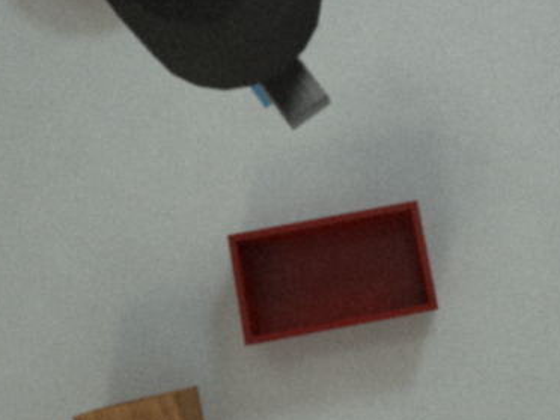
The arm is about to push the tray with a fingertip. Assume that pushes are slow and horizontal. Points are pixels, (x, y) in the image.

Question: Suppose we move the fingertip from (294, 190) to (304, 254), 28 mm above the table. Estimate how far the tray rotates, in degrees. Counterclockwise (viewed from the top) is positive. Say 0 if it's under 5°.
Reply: 16
